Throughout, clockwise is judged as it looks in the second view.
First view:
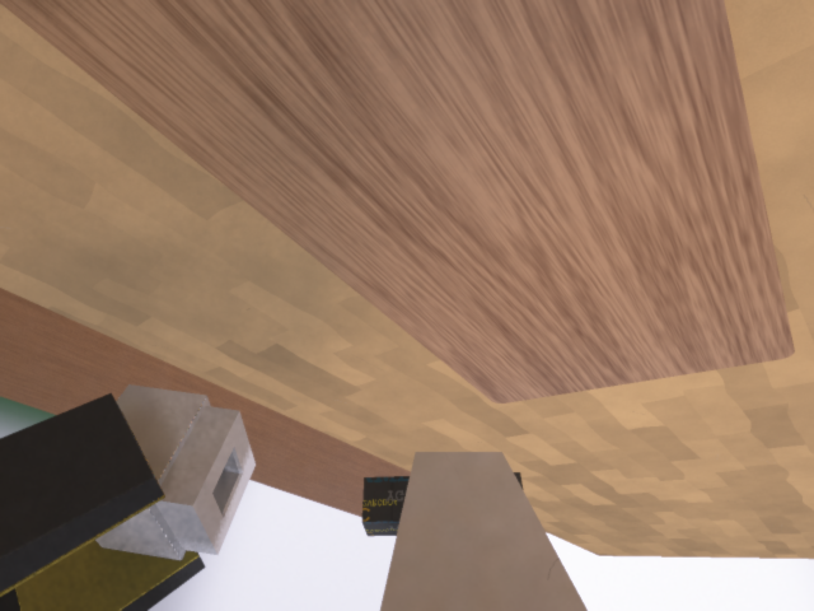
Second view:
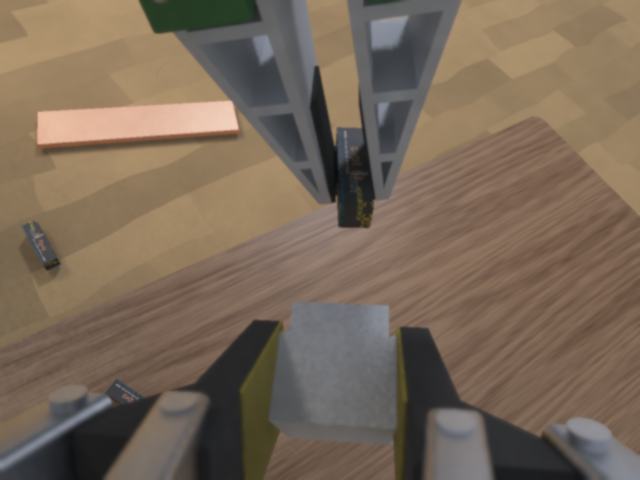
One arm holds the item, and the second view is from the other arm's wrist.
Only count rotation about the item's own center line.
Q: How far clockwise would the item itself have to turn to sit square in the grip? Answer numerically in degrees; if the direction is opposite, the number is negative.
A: -12
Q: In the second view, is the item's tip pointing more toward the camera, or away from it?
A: toward
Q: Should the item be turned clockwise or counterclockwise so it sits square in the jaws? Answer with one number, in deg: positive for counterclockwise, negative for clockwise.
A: +12
